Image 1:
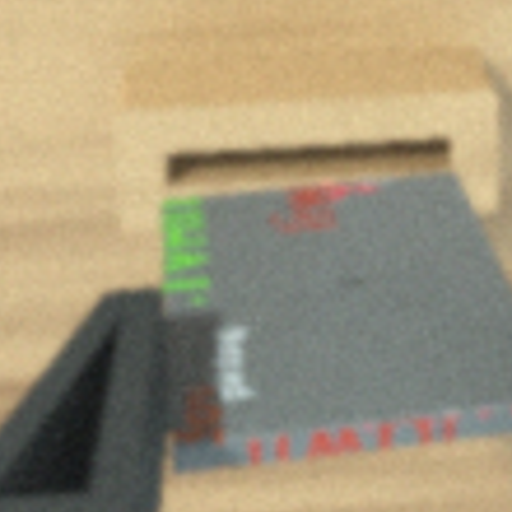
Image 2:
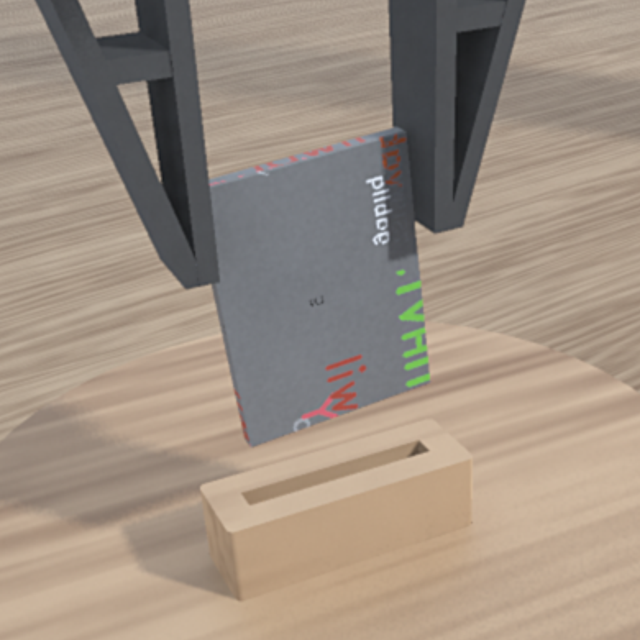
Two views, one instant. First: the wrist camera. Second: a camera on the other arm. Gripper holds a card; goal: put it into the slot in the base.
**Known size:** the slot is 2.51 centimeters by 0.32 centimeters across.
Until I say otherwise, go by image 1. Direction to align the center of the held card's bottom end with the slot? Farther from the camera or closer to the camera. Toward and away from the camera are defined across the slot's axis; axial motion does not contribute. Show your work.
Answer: Image 1: leading end at (310, 195), slot at (308, 161)
Image 2: leading end at (339, 411), slot at (337, 471)
Let g be the gap along the axis, d the offset away from image 1's camera, and s the offset to the right in image 1
s ≈ -0.1 mm
In image 1 it looks 2.7 mm out along the axis: 0.44 g + 0.9 d = 2.7
In image 2 it looks 7.2 mm out along the axis: 0.84 g + 0.5 d - 0.22 s = 7.2
Solving: g = 9.5 mm, d = -1.7 mm
Final answer: Farther

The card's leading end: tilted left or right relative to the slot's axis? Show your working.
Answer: Leading end at (310, 195)
30 mm back along its center line: (366, 418)
If it were straight, that would be at (326, 425)
The difference has a component of 41.2 px right
At about 16.29 px/mm, that's 41.2 / 16.29 = 2.5 mm
Its rear end leans asin(2.5 / 30) = 5° that way, so its leading end points left
Final answer: Left

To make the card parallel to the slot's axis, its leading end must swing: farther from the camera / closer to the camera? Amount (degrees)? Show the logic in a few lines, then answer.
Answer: If it were straight, the card would be seen about 27° from end-on
It's seen about 27° from end-on
Its rear end leans 27 - 27 = 0°
Final answer: 0°

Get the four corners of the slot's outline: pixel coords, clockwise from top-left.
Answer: (163, 153), (450, 137), (451, 170), (166, 186)

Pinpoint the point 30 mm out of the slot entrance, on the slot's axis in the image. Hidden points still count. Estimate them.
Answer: (322, 359)

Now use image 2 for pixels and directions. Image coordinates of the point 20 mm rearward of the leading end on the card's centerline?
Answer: (316, 261)

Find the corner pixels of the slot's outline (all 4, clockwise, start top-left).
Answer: (240, 492), (419, 439), (430, 451), (249, 505)

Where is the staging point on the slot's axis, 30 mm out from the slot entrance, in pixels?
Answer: (322, 249)

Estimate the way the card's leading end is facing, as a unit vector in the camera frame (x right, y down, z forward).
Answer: [0.13, 0.83, 0.55]

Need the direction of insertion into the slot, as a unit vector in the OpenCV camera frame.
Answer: [0.05, 0.86, 0.51]

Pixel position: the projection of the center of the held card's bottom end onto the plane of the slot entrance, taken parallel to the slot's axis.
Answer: (343, 477)

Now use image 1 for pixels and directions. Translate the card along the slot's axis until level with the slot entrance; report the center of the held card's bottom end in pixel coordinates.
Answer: (306, 143)

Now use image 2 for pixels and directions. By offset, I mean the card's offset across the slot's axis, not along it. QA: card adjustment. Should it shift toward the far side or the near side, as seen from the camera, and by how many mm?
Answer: Far side, 1.5 mm

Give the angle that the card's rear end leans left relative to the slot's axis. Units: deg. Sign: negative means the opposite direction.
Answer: 4
